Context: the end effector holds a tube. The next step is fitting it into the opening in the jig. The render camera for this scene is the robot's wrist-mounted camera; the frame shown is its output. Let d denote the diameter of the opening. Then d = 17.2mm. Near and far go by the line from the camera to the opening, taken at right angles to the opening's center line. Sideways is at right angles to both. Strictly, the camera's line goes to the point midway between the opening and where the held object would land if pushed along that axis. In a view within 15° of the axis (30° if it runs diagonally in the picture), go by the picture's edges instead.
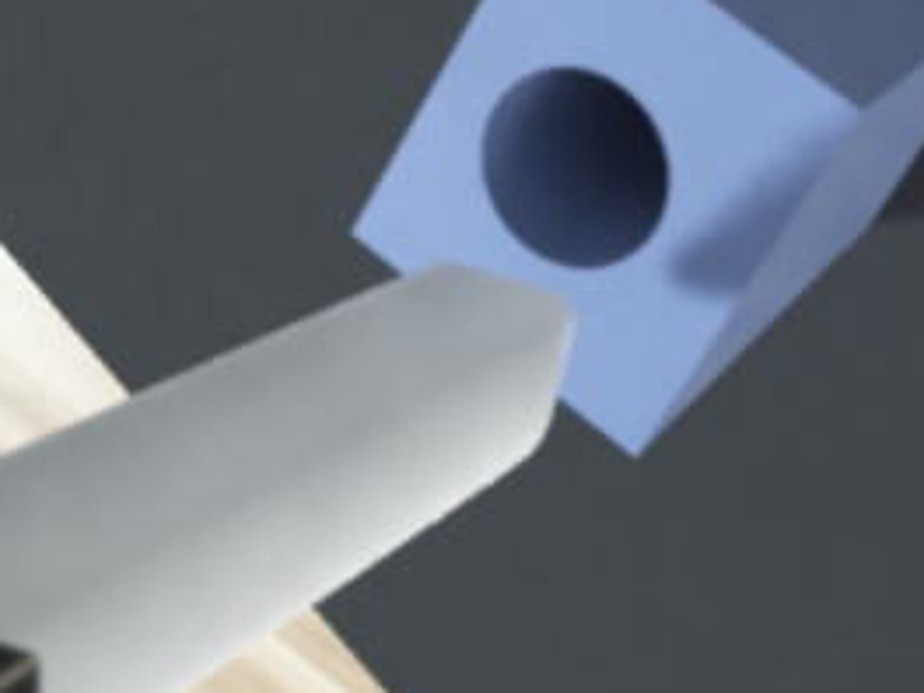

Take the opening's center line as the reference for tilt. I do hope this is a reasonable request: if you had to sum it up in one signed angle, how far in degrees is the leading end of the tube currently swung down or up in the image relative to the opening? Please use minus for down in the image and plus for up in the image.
-4°
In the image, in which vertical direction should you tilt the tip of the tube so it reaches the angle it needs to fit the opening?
Up
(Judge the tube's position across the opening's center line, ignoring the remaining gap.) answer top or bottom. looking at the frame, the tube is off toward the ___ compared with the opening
bottom
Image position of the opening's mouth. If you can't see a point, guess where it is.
(573, 168)
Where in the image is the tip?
(553, 317)
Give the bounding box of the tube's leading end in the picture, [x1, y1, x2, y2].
[531, 292, 575, 341]
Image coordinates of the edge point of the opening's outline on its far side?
(499, 219)
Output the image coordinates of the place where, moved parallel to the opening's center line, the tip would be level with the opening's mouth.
(594, 286)
